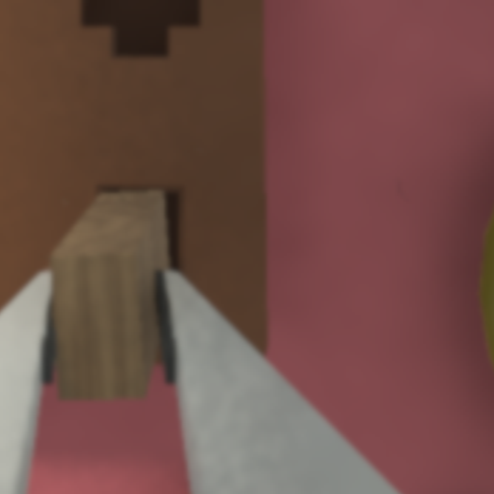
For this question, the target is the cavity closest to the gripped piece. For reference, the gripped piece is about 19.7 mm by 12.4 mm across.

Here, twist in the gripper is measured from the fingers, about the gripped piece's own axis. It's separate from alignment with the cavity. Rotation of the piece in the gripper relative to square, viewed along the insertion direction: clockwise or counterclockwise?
Counterclockwise
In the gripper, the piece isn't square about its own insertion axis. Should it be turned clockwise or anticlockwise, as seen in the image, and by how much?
clockwise, 4°
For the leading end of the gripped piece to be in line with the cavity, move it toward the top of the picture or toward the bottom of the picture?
down
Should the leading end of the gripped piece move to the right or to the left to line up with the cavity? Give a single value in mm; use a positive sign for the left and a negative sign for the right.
-0.3
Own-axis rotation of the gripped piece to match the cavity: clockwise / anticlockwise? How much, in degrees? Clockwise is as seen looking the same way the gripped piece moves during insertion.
clockwise, 4 degrees
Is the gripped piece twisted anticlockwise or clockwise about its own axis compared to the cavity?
anticlockwise
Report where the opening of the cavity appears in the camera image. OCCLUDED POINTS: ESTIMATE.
(139, 249)
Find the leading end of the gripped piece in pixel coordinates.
(135, 243)
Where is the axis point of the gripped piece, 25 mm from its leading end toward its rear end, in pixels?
(121, 274)
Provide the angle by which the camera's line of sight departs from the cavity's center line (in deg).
13 degrees
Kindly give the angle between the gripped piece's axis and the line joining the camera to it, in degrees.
13 degrees
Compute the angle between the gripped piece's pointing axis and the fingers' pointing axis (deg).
10 degrees
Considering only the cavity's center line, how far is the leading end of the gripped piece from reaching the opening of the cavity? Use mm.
Unclear from nearly end-on: about 6 to 28 mm. A look from the side would help.
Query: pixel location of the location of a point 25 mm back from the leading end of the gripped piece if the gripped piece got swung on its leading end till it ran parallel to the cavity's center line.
(128, 276)
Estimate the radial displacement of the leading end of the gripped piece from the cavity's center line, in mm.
3.7 mm
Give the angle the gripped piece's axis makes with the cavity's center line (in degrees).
3 degrees
